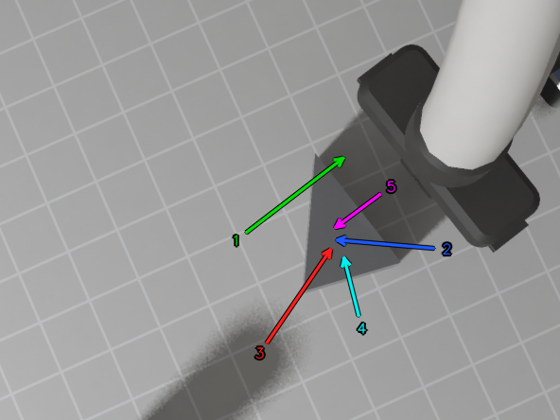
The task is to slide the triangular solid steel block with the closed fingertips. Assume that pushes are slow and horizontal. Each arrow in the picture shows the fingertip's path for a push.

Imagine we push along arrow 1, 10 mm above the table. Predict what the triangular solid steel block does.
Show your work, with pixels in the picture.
The push goes from [246, 232] to [343, 158].
In the picture, it goes mostly right.
The center of mass is at [338, 238].
The push's line passes above the center of mass.
Pushing right, above the center of mass, turns it clockwise.
Answer: It slides, and turns clockwise by about 35° (seen from above).
